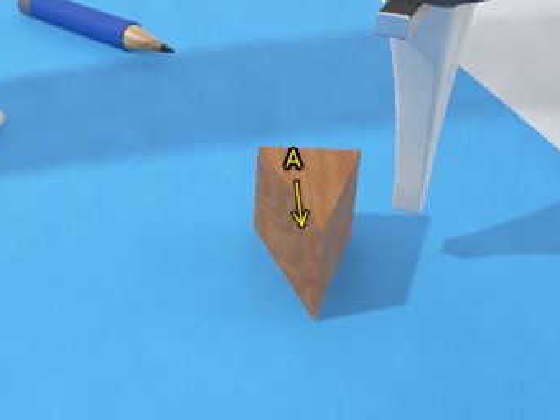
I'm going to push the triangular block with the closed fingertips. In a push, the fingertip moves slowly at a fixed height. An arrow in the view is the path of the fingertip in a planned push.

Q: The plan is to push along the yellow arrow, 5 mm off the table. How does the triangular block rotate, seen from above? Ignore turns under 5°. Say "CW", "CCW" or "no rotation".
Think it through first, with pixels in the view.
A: The push goes from (296, 181) to (301, 225).
In the view, it goes mostly down.
The center of mass is at (309, 215). Projected to the push's height, it's at (307, 244).
The push's line passes through the center of mass.
Pushing down, through the center of mass, slides it with almost no turn.
Answer: no rotation
